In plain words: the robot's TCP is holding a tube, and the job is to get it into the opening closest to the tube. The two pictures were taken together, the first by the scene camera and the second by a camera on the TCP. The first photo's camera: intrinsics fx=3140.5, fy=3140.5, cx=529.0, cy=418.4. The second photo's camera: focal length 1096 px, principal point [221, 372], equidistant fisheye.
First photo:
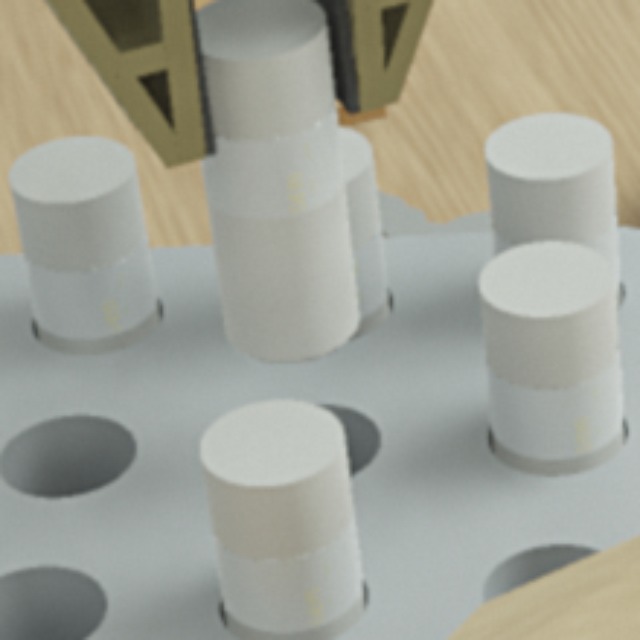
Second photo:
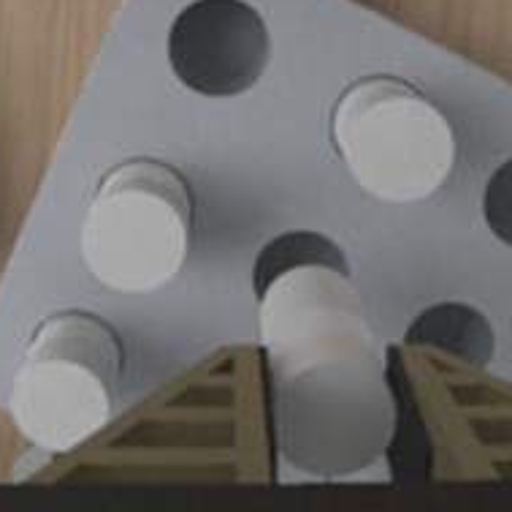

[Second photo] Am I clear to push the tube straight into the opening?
Yes. It's lined up and straight, so push it straight in.
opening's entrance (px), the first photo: [311, 445]
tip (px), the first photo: [293, 329]
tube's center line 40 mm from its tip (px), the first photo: [255, 31]
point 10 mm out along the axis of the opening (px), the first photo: [303, 377]
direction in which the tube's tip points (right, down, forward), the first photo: [0.06, 0.81, 0.59]
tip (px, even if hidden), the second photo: [310, 311]
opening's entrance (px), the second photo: [301, 277]
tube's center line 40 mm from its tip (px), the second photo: [333, 417]
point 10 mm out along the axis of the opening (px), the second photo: [305, 296]
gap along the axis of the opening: 17.0 mm
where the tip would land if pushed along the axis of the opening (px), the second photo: [303, 278]
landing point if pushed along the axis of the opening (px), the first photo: [308, 445]
